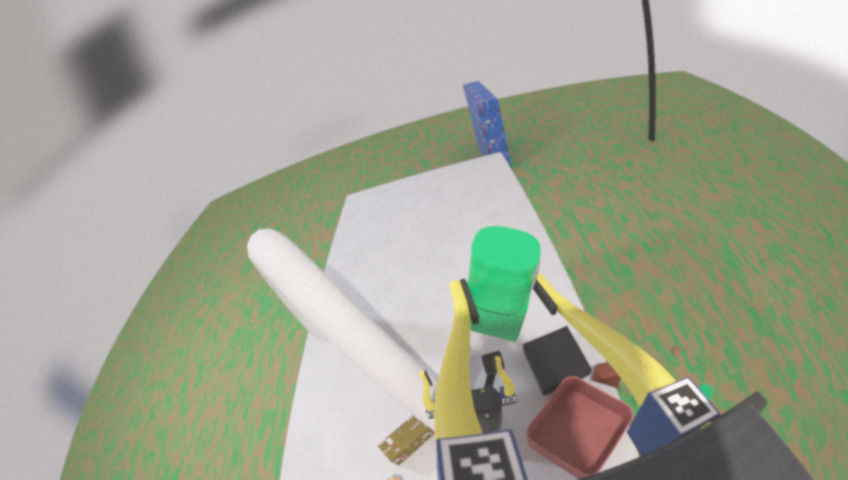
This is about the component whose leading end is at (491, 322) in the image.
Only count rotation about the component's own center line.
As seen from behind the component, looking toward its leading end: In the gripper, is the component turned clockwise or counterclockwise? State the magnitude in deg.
clockwise, 25 deg
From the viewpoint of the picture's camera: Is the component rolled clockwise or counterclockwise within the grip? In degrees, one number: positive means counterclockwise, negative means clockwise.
-25
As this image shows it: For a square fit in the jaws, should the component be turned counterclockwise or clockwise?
counterclockwise
